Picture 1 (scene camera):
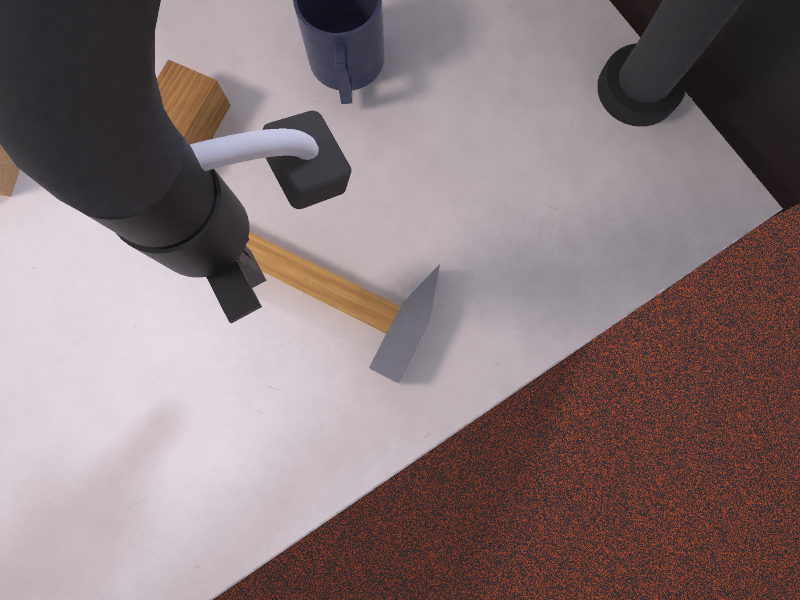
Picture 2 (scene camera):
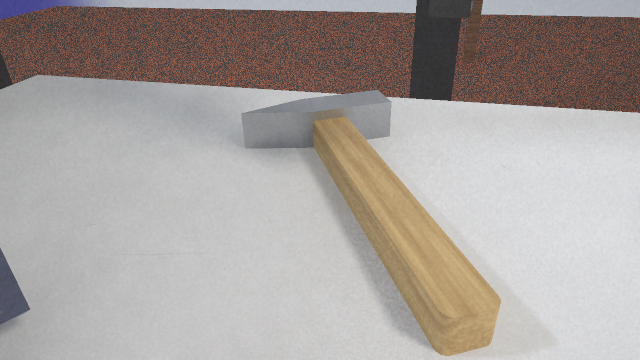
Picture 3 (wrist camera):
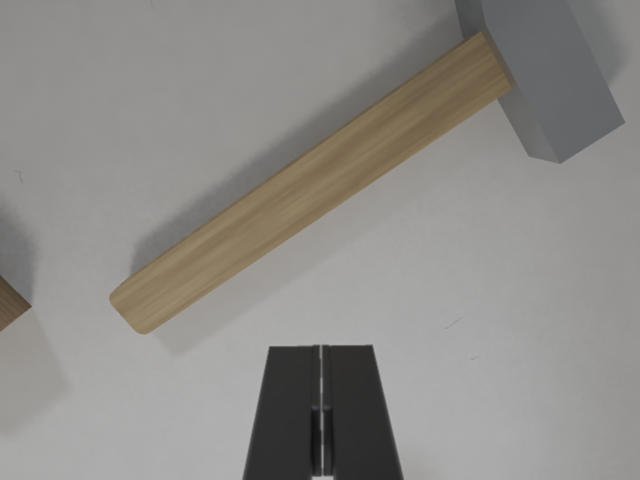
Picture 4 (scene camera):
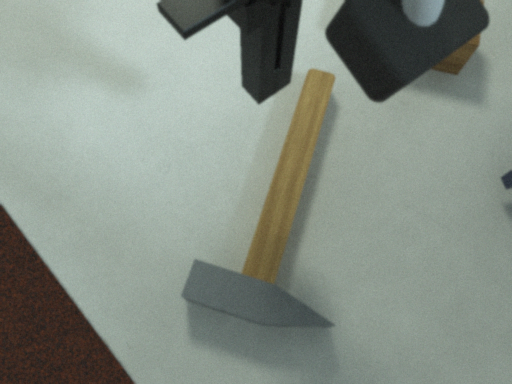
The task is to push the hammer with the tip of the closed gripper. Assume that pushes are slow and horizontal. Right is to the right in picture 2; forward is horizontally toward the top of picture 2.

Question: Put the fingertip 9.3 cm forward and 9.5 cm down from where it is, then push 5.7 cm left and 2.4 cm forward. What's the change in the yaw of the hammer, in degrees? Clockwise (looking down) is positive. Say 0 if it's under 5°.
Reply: -28
